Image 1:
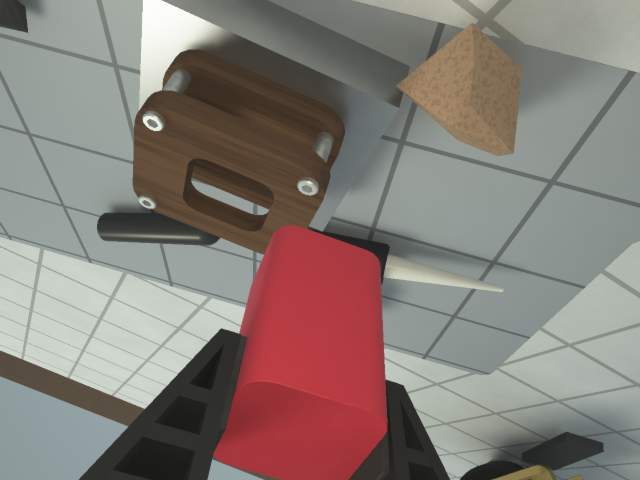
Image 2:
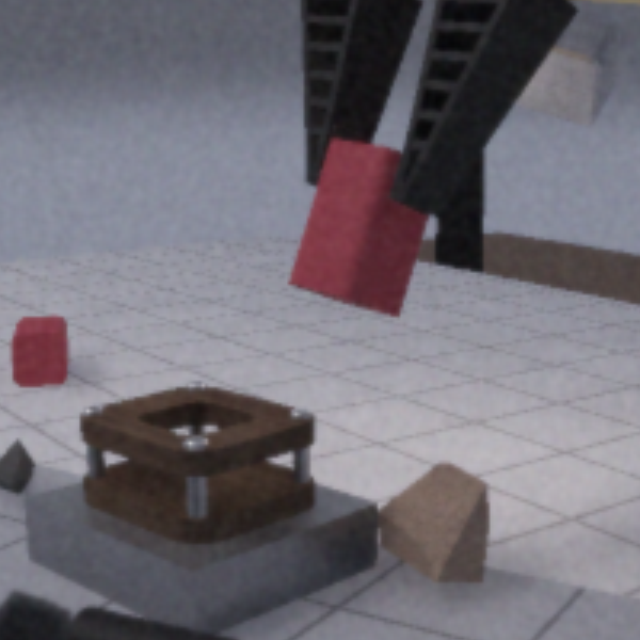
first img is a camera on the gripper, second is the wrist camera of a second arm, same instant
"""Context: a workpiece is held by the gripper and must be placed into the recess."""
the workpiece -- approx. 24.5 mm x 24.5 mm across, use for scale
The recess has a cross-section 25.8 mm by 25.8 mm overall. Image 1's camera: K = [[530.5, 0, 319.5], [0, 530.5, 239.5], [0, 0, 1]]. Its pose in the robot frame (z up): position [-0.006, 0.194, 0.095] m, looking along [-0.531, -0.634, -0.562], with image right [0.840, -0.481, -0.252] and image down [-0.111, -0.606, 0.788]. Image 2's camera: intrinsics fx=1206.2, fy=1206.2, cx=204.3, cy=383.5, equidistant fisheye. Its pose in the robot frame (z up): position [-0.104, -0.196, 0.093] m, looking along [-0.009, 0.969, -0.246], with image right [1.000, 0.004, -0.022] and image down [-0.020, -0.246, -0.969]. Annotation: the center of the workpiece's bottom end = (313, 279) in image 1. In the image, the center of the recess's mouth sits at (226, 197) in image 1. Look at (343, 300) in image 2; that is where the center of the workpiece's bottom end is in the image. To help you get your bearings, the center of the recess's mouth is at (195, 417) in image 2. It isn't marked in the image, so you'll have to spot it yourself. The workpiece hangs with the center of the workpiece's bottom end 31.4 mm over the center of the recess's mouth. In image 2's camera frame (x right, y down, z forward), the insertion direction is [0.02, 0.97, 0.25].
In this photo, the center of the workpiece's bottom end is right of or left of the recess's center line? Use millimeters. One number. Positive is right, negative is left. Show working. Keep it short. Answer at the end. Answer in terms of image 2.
Leading end at (343, 300), recess at (195, 417)
Gap along the axis ≈ 31.4 mm
Pushed straight in, it lands at (343, 415)
Its miss has a component of 147.3 px right
Scale that way ≈ 3.72 px/mm
Offset = 147.3 / 3.72 = 39.6 mm
Answer: 39.6
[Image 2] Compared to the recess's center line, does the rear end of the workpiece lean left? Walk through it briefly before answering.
Leading end at (343, 300)
30 mm back along its center line: (376, 192)
If it were straight, that would be at (343, 187)
The difference has a component of 34.4 px right
At about 3.8 px/mm, that's 34.4 / 3.8 = 9.1 mm
Its rear end leans asin(9.1 / 30) = 18° that way, so its leading end points left
Answer: no
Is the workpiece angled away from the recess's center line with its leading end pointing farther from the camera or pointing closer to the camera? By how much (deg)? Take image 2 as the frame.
closer, 12°
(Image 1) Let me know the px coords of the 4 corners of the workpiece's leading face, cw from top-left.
(279, 218), (387, 257), (343, 331), (245, 299)
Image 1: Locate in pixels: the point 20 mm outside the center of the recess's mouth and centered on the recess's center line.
(201, 252)
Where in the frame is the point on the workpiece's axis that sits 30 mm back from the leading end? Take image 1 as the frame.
(301, 389)
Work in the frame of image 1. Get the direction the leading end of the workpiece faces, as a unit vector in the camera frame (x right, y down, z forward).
[0.06, -0.59, 0.81]
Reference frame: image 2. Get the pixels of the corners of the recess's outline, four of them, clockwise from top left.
(128, 417), (200, 400), (263, 417), (191, 437)
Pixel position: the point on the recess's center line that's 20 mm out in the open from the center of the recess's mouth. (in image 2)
(194, 345)
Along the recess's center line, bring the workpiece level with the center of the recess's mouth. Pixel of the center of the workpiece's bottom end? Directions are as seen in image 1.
(345, 176)
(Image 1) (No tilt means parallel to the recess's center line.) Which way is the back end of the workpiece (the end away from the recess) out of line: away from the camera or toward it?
Toward it
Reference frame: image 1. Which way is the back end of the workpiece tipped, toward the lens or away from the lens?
Toward the lens
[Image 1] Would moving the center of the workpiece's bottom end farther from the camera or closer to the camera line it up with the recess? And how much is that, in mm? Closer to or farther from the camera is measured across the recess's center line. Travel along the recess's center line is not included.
farther, 28.2 mm
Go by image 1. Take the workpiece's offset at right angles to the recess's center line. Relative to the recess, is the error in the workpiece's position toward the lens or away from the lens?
Toward the lens
